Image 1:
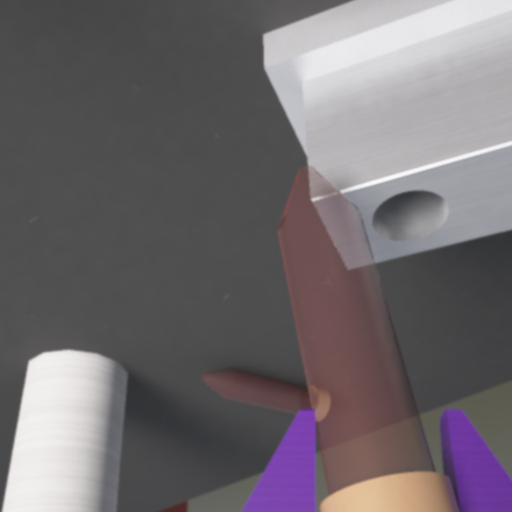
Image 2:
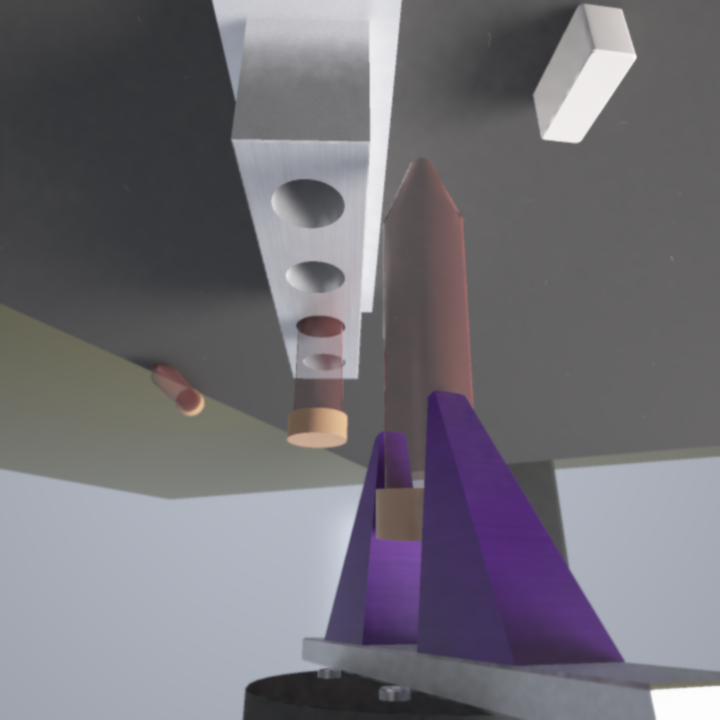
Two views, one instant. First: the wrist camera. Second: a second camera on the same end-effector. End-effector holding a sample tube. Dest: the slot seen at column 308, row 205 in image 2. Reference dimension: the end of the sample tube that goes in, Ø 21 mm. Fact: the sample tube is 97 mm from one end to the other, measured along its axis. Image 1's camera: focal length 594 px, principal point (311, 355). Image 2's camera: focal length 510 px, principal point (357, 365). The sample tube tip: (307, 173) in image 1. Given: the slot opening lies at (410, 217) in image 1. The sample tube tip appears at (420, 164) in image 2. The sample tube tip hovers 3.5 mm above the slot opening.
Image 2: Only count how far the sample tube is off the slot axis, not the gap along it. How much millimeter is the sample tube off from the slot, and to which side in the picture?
32.8 mm to the right
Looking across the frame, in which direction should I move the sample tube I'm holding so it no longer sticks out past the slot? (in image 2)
To the left.
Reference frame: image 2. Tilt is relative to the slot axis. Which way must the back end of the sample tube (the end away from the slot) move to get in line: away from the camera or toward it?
Toward it
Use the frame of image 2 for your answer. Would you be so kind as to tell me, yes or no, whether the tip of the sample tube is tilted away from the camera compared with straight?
No
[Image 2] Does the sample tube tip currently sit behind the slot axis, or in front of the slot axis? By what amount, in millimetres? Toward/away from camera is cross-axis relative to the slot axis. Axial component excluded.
In front, 20.7 mm
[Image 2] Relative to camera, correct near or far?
Far
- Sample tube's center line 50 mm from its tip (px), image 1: (345, 333)
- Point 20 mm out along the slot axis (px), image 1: (419, 271)
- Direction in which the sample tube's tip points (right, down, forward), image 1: [-0.17, -0.86, 0.49]
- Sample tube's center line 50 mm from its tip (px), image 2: (425, 336)
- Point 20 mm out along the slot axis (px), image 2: (305, 258)
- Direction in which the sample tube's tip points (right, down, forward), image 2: [0.00, -0.96, 0.27]
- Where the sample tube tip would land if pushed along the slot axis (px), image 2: (419, 154)
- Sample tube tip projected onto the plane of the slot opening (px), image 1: (306, 163)
